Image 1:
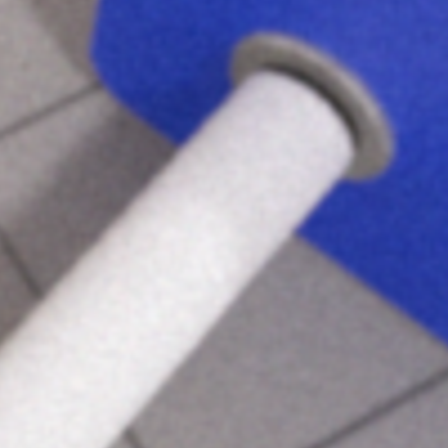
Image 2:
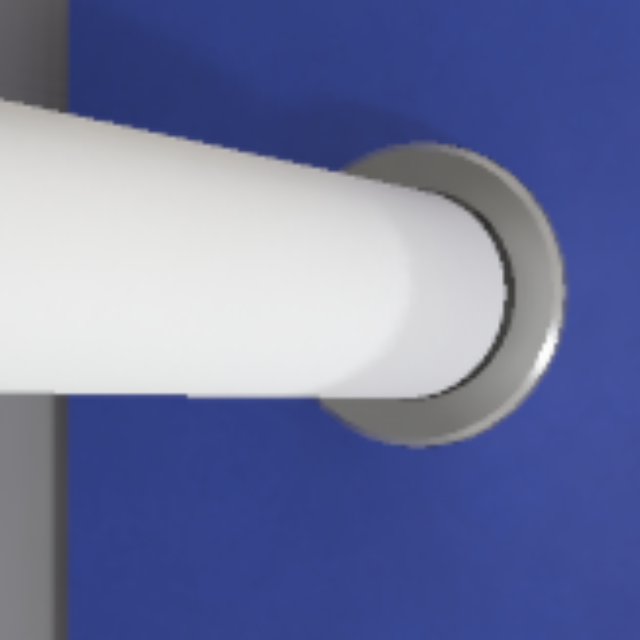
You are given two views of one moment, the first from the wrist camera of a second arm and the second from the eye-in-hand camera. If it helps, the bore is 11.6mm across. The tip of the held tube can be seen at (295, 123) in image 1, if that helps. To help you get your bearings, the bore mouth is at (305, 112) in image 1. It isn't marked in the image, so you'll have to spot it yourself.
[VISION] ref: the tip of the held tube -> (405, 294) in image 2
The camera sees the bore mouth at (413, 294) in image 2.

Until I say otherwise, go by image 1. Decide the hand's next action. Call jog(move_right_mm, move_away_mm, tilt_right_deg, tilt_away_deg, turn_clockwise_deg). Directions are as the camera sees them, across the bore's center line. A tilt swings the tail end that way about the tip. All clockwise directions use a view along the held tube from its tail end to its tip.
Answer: jog(0.0, 0.1, 0, 0, 0)
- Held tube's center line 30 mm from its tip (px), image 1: (87, 358)
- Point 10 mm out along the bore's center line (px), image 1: (239, 185)
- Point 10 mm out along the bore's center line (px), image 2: (347, 286)
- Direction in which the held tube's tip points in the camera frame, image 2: [0.43, 0.00, 0.90]
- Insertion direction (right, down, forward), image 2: [0.43, 0.00, 0.90]
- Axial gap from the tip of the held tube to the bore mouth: 2 mm
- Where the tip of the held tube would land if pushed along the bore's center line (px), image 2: (414, 295)
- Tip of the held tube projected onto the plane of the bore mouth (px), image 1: (305, 112)
